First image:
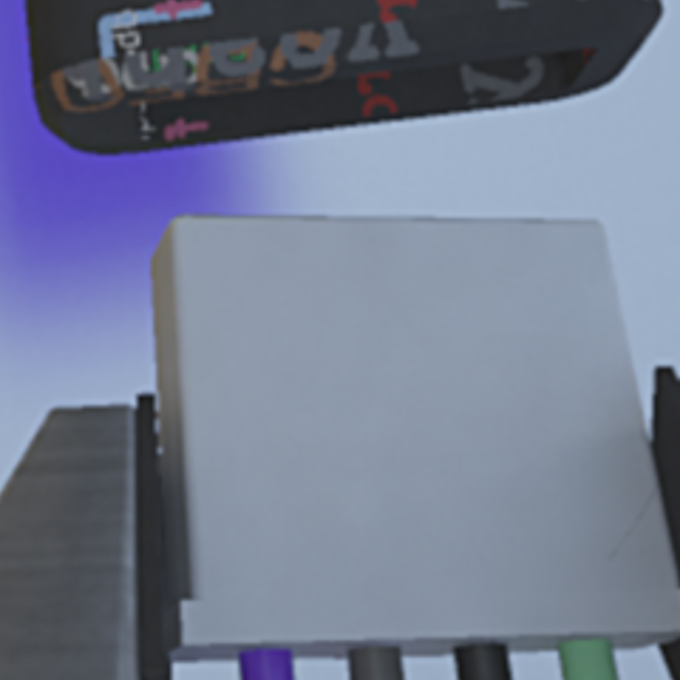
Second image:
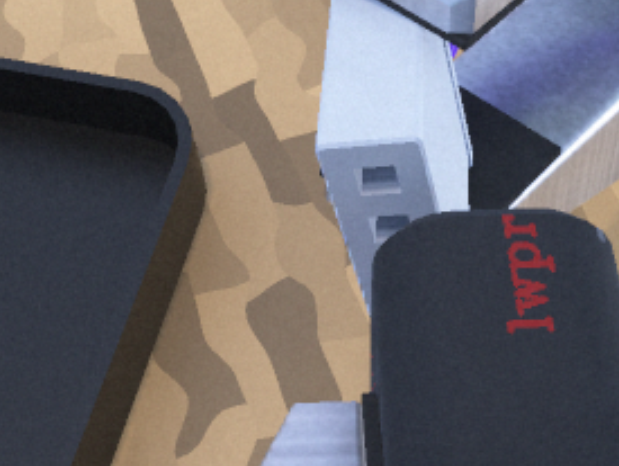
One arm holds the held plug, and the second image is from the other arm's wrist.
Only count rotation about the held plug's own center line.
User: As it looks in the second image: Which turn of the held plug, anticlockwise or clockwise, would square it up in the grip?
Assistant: clockwise

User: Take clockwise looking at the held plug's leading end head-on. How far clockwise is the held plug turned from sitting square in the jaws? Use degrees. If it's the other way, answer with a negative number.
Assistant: -11

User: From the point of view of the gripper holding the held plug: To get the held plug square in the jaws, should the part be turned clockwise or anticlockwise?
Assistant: anticlockwise
